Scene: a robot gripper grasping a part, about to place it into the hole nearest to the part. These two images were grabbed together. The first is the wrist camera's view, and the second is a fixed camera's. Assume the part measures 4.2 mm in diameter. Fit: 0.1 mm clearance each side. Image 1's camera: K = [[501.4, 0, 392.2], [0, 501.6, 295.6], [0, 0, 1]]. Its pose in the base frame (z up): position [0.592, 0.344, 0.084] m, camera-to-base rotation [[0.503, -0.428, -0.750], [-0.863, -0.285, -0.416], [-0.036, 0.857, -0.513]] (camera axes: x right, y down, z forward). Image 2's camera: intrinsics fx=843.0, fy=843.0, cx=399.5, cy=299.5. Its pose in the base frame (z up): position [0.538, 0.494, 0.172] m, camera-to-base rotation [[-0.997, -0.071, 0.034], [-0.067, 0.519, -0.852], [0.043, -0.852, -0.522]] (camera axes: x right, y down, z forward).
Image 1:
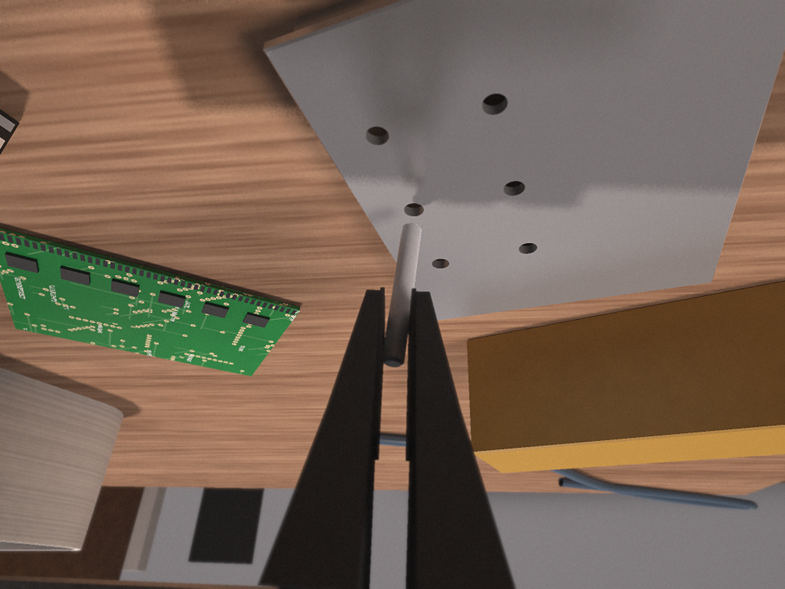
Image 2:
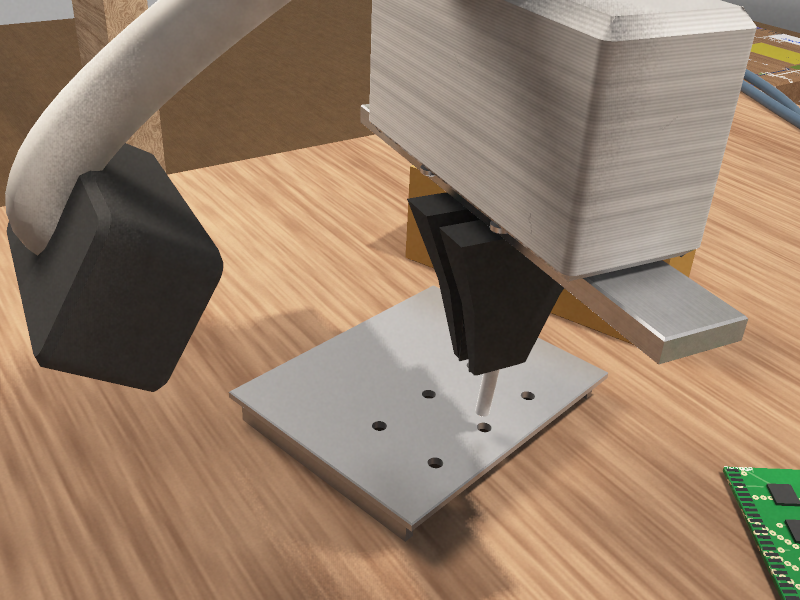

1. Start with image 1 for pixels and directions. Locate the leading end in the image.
[411, 227]
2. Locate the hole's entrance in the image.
[413, 209]
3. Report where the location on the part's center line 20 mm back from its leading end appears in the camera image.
[400, 310]
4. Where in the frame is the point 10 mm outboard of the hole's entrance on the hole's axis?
[413, 246]
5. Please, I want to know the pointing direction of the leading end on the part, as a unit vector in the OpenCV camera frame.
[0.13, -0.87, 0.48]
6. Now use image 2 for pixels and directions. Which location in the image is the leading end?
[481, 413]
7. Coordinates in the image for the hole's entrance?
[484, 427]
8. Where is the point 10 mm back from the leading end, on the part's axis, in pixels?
[487, 387]
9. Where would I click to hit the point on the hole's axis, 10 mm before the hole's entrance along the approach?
[487, 400]
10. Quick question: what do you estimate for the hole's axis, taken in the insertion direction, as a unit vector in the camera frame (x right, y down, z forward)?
[-0.04, 0.85, 0.52]
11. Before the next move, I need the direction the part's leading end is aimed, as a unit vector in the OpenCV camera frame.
[-0.11, 0.81, 0.58]
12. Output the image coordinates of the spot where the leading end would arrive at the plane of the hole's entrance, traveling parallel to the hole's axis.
[479, 429]
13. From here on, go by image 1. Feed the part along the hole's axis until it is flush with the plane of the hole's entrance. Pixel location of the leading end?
[412, 204]
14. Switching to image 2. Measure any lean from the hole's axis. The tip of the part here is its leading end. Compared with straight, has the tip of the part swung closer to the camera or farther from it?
farther
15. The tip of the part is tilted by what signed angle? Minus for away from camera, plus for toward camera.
-4°
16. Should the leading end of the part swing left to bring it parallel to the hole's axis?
no
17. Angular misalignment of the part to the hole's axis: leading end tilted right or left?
left
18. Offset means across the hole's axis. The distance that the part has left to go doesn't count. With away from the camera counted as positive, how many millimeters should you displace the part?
1 mm
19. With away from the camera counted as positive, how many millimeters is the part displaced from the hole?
-1 mm
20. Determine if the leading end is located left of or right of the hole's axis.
left
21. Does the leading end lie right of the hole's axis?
no
